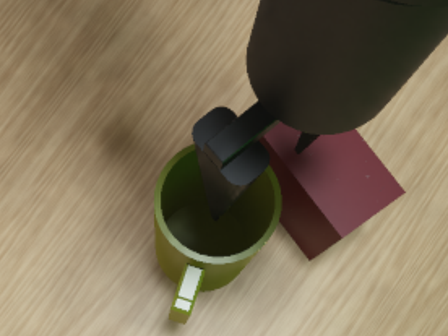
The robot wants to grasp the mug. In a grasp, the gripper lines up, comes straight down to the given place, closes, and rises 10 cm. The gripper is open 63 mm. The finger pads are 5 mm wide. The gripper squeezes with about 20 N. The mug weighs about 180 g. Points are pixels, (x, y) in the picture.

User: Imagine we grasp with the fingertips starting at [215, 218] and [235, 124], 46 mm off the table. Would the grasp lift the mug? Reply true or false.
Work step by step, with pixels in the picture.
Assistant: Way in: clear.
The fingers overlap it by 37 mm from their tips.
Width at the pads: 4 mm
Once gripped, the pads press on it about 5° from head-on.
Weight: about 180 g
Center of mass: [204, 238], 39 mm horizontally from the middle of where it's gripped
The pads can hold that.
Answer: true
